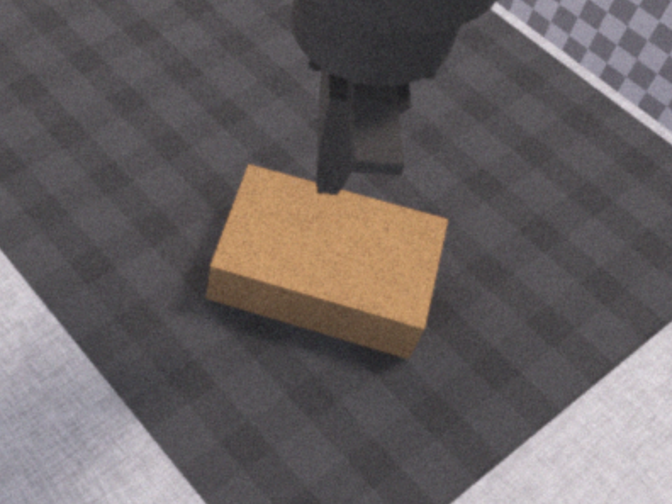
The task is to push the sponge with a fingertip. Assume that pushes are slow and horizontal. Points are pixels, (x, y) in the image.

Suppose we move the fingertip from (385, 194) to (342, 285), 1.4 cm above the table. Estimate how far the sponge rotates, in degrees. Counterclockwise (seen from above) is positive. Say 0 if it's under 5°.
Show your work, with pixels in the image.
In the image, it goes mostly down.
The center of mass is at (326, 259).
The push's line passes right of the center of mass.
Pushing down, right of the center of mass, turns it clockwise.
Answer: -24
